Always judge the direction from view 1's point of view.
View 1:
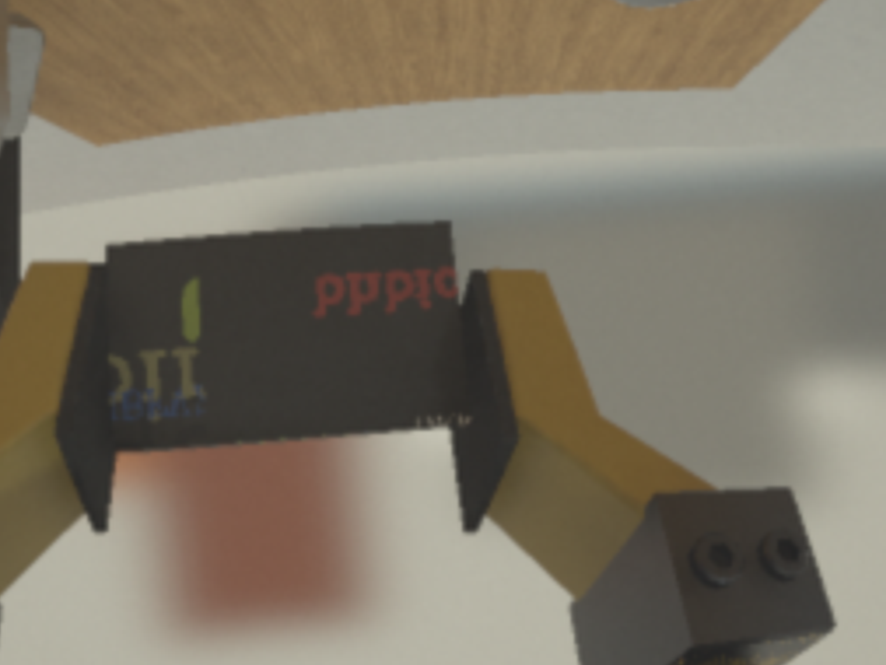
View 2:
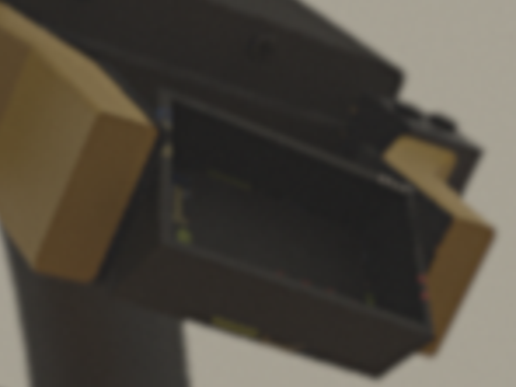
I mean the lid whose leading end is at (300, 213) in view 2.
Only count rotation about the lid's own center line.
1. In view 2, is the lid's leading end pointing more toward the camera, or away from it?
Toward
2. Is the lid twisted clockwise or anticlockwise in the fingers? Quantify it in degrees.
Anticlockwise, 5°
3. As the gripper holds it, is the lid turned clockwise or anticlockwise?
Anticlockwise
